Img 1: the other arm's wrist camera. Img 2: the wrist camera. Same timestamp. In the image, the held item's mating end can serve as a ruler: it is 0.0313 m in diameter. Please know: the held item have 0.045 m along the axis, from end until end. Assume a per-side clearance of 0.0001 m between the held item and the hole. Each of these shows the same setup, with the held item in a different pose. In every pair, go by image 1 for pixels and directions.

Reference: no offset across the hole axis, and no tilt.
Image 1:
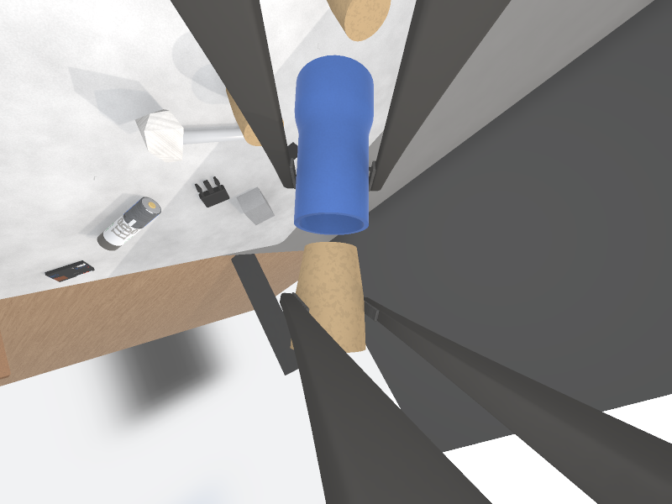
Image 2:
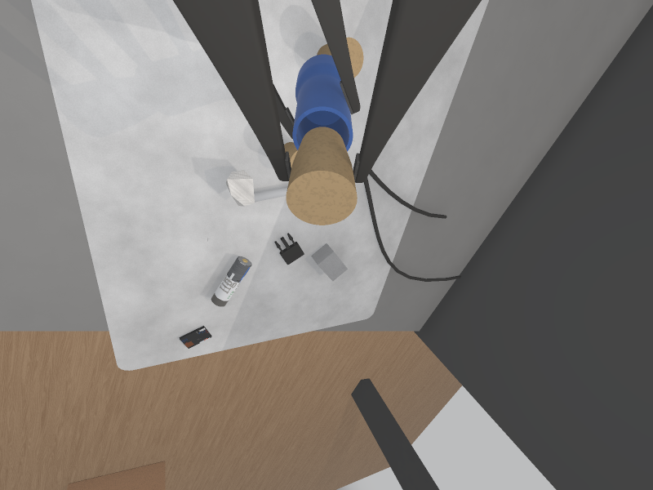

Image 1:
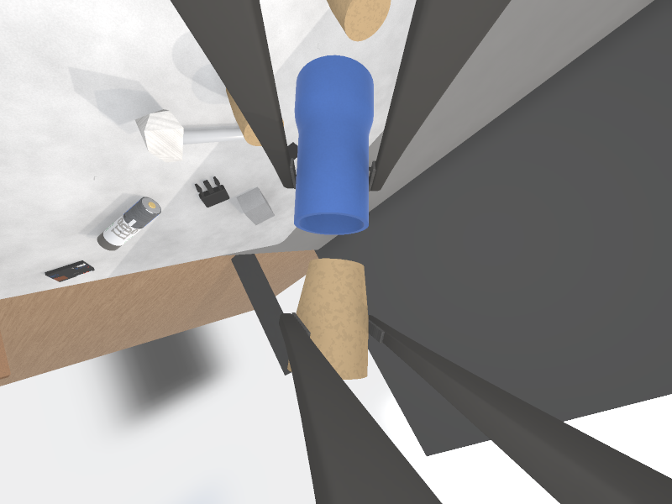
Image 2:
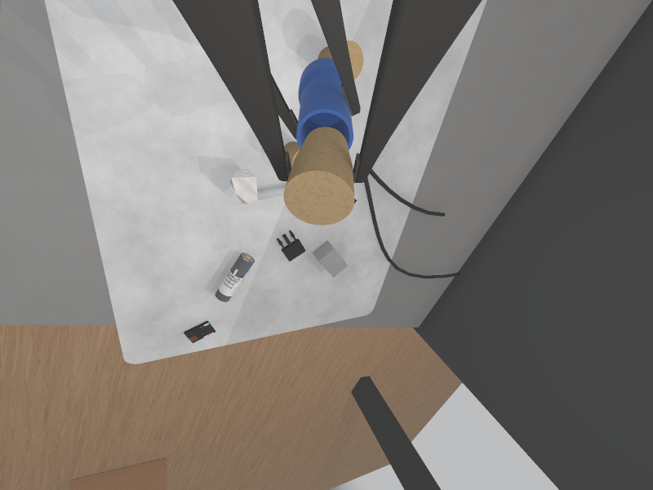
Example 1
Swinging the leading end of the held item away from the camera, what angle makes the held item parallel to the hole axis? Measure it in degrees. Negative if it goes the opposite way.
-2
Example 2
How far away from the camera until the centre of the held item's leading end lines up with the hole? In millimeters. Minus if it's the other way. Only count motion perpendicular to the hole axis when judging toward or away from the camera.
+4
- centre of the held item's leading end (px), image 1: [336, 264]
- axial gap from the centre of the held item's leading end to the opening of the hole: 20 mm

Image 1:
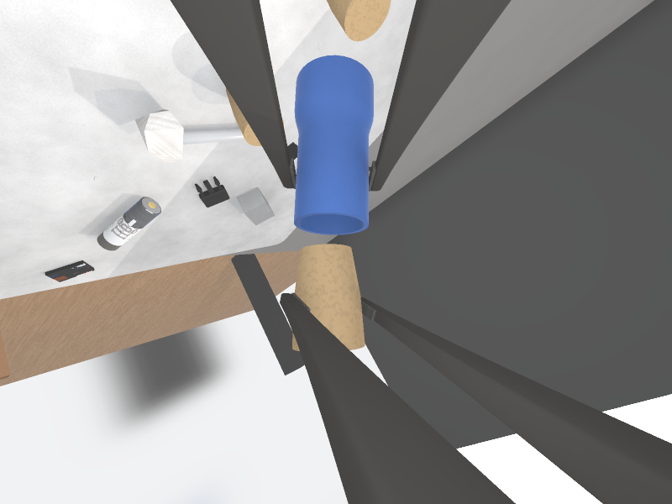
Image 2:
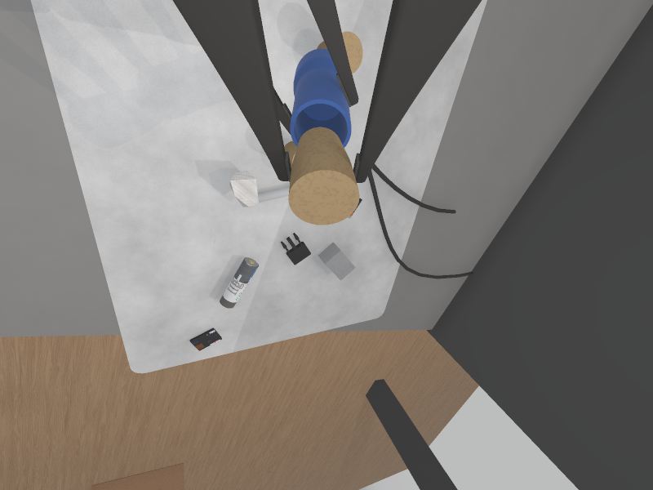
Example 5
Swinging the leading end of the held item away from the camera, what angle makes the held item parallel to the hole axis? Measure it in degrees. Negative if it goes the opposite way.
+1
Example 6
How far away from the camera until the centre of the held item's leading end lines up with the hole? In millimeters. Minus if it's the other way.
-3
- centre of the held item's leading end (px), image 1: [326, 249]
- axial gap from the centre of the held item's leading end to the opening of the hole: 11 mm

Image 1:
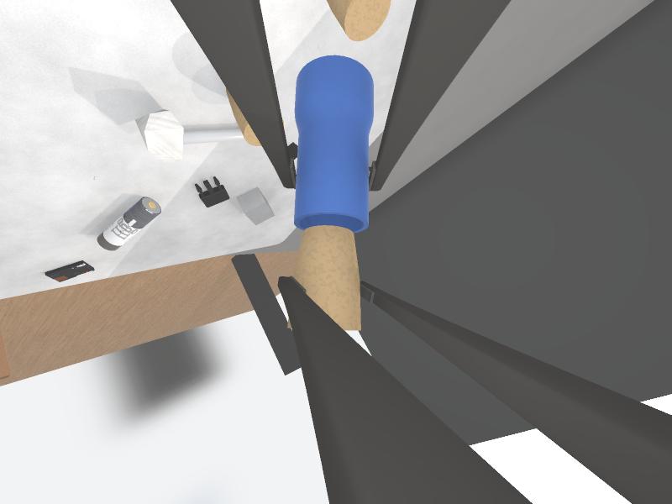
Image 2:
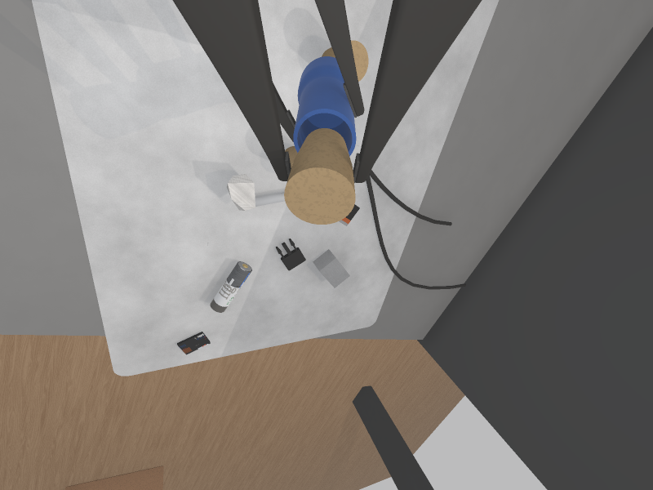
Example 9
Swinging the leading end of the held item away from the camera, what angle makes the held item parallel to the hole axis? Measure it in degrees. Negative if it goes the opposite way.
-2
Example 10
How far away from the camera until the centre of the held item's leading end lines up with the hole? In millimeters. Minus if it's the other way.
-3
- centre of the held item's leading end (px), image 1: [328, 233]
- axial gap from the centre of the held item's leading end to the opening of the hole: 3 mm

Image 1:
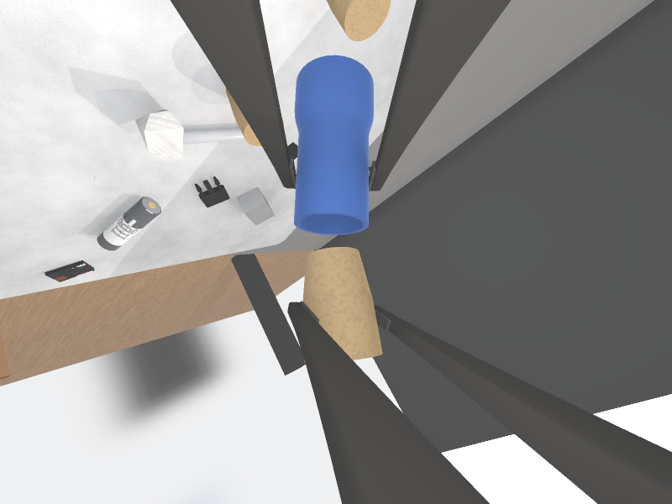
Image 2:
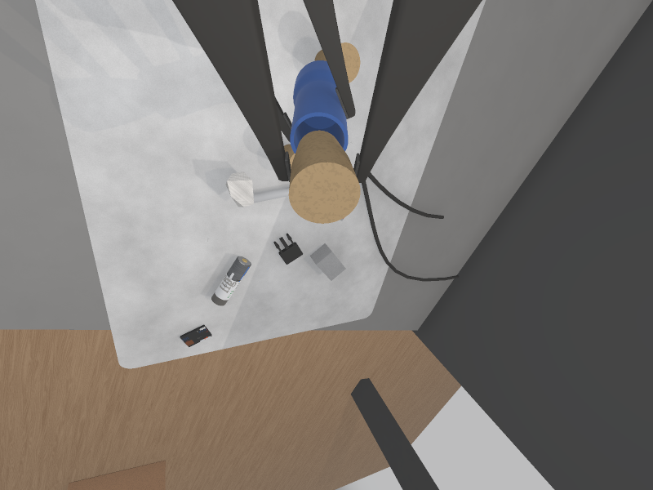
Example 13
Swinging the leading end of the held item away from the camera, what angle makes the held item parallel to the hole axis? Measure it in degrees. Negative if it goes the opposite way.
-4
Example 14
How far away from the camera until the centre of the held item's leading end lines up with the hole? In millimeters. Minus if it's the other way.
+2
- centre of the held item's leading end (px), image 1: [332, 254]
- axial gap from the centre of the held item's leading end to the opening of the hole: 15 mm

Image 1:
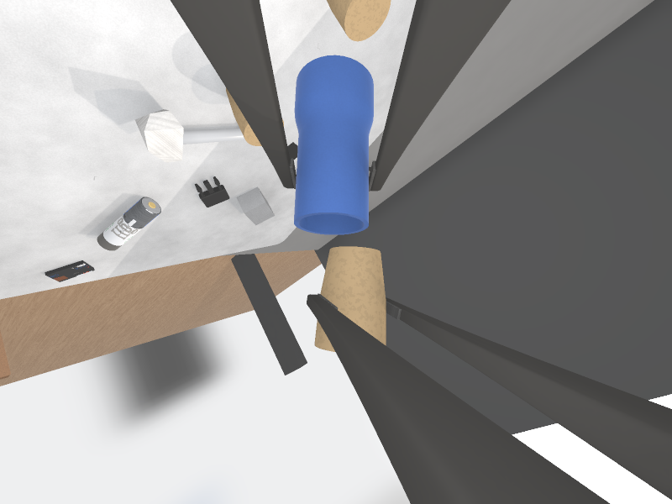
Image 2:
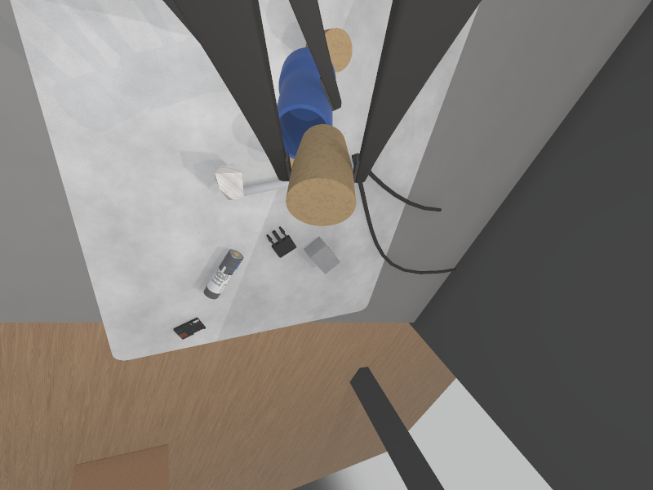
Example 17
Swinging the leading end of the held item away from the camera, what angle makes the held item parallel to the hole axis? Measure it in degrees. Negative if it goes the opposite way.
+3
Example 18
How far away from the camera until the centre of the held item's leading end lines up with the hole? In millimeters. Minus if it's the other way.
-5
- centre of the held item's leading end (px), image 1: [355, 251]
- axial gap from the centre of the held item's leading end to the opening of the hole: 12 mm
